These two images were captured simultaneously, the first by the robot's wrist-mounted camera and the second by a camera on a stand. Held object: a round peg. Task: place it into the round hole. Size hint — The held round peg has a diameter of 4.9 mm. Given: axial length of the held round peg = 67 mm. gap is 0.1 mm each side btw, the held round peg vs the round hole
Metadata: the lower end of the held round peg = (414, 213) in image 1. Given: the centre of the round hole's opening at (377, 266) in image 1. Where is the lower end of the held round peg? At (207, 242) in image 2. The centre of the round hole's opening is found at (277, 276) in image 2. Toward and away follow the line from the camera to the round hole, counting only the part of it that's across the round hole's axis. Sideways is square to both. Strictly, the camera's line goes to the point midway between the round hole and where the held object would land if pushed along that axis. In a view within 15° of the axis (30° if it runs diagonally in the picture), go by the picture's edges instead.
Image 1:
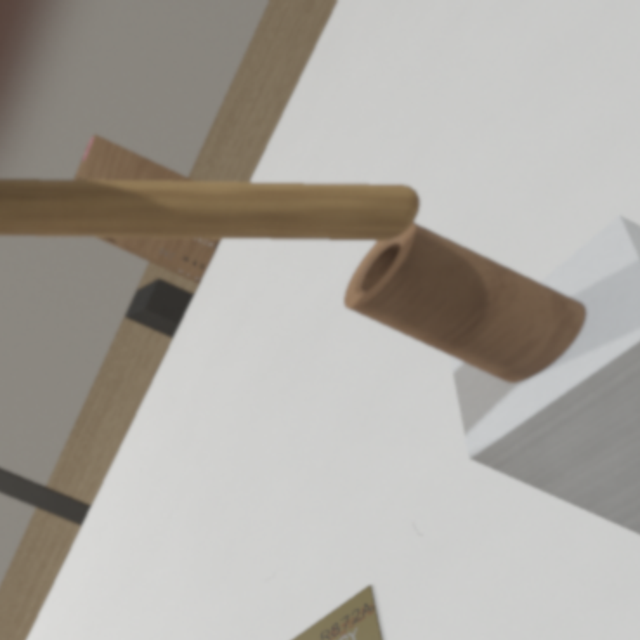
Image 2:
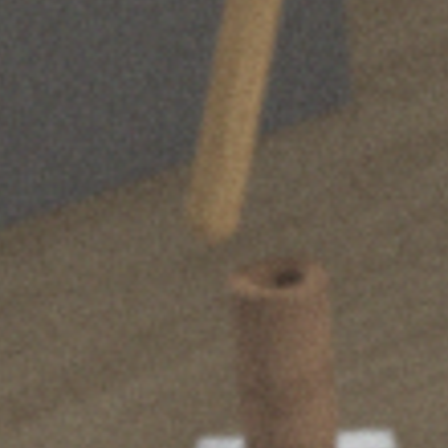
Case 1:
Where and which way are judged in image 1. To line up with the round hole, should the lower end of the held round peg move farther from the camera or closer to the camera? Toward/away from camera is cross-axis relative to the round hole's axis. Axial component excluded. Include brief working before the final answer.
Image 1: tip at (414, 213), round hole at (377, 266)
Image 2: tip at (207, 242), round hole at (277, 276)
Let g be the gap along the axis, d the offset away from image 1's camera, and s the offset downward in image 1
s ≈ -5.1 mm
In image 1 it looks 0.2 mm out along the axis: 0.91 g + 0.41 d + 0.01 s = 0.2
In image 2 it looks 3.7 mm out along the axis: 0.92 g - 0.37 d + 0.11 s = 3.7
Solving: g = 2.6 mm, d = -5.1 mm
Answer: Farther

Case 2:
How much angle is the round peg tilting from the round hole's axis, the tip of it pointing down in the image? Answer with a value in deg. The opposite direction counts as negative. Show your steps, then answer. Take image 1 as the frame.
Tip at (414, 213)
30 mm back along its center line: (114, 209)
If it were straight, that would be at (147, 85)
The difference has a component of 124.7 px down in the image
At about 13.05 px/mm, that's 124.7 / 13.05 = 9.6 mm
Its tail end leans asin(9.6 / 30) = 19° that way, so its tip points up in the image
Answer: -19

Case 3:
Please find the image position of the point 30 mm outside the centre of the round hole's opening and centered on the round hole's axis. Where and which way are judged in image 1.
(135, 152)

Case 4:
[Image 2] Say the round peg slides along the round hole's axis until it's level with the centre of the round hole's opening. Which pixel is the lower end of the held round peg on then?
(209, 267)

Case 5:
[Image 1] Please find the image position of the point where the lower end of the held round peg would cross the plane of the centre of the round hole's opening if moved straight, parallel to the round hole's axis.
(435, 223)
